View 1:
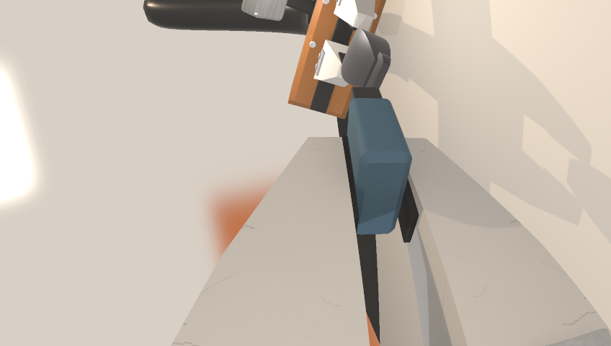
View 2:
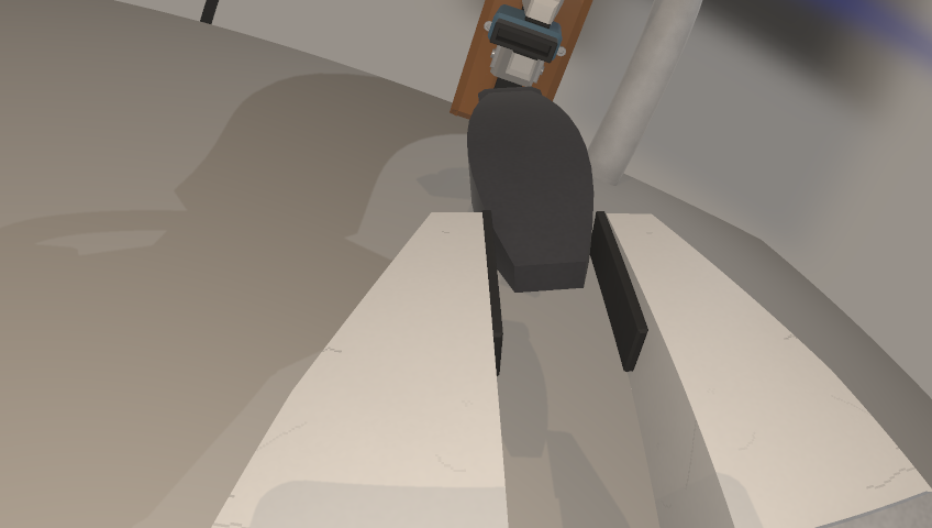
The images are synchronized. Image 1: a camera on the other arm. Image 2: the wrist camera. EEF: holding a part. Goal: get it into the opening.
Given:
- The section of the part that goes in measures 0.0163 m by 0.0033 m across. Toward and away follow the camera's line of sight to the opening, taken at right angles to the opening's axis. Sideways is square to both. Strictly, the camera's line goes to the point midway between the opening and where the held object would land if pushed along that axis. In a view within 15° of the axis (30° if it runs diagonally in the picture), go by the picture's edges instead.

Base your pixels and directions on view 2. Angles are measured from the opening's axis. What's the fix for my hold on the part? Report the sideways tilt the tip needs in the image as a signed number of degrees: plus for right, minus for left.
9°
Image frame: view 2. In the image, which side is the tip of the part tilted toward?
Left
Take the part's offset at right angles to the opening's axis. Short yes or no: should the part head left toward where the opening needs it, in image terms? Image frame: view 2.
No
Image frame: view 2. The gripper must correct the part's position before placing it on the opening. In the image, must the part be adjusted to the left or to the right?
To the right
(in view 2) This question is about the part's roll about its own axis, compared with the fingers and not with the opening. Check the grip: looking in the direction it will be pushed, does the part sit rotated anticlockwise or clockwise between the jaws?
It sits rotated anticlockwise between the jaws.
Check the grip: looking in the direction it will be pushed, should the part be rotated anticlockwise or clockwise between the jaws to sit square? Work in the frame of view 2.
It should be rotated clockwise between the jaws.
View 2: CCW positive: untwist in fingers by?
-5°
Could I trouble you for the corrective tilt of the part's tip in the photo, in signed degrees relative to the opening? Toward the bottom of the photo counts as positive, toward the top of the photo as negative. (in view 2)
+4°
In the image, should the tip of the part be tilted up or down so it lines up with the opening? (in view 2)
down
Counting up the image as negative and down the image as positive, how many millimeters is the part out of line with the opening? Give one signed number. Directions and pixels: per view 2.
+8.5 mm
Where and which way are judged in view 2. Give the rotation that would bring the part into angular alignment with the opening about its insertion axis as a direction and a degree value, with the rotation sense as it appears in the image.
clockwise 21 deg
